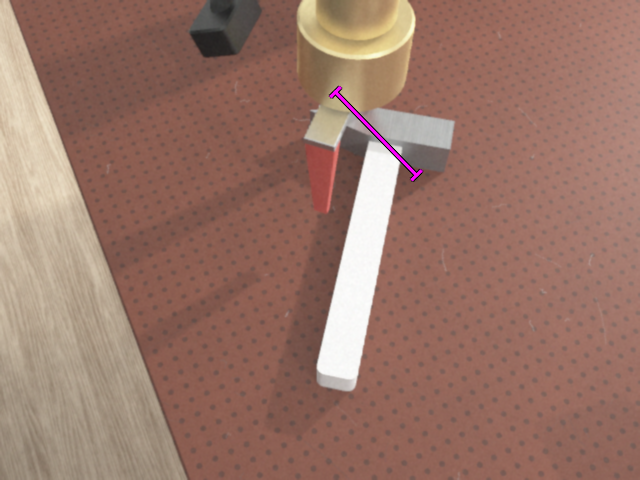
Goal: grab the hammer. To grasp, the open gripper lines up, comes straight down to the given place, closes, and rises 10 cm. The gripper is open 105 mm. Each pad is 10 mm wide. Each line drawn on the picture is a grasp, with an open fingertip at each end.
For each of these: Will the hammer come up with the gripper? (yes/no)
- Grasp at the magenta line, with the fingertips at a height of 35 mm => no
